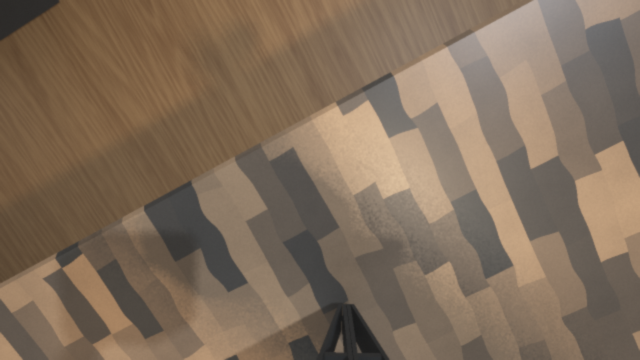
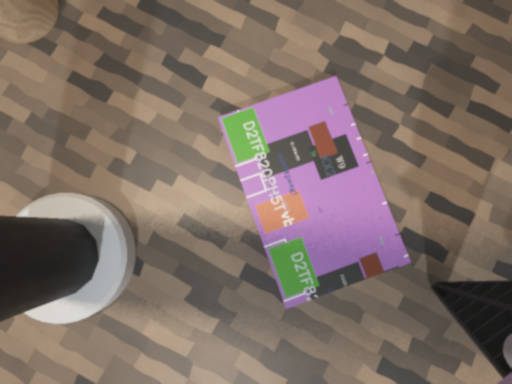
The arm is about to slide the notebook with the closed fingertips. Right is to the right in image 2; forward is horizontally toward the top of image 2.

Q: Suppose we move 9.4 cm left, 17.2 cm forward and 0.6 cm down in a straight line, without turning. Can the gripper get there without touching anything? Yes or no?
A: No
